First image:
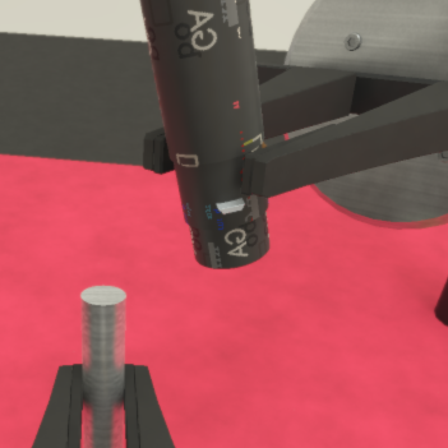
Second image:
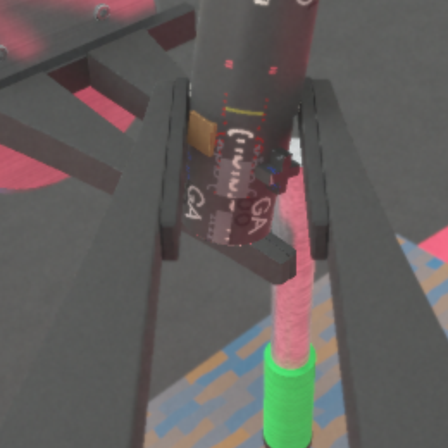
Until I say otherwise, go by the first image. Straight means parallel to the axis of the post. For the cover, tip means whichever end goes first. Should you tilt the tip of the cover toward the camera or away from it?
toward
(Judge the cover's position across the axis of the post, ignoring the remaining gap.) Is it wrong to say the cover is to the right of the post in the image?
No
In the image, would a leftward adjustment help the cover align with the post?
Yes
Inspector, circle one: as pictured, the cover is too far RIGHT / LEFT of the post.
Right
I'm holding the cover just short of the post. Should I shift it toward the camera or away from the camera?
I should shift it toward the camera.
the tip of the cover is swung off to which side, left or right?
right
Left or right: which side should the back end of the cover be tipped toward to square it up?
Right
